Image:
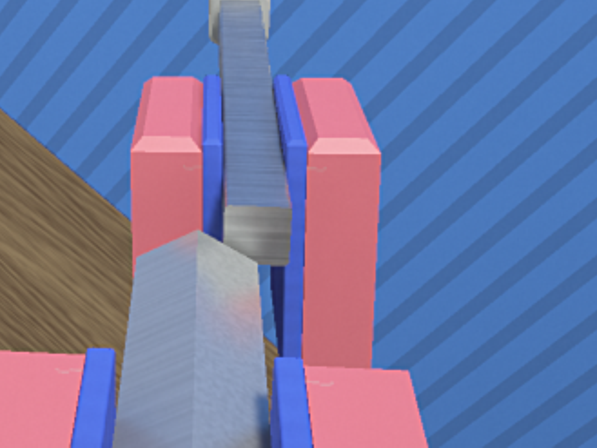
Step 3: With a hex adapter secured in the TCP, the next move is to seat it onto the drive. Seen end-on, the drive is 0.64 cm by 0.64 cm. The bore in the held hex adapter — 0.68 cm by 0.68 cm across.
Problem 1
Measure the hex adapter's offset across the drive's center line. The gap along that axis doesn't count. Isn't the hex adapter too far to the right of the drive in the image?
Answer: No
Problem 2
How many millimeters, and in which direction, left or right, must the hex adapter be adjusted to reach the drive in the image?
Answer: 6.0 mm, right
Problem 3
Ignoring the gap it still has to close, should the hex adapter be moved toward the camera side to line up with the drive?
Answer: Yes
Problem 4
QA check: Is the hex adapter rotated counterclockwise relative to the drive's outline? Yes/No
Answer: Yes
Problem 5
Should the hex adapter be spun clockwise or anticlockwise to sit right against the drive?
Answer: clockwise
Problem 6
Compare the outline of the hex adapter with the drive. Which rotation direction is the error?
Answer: Counterclockwise
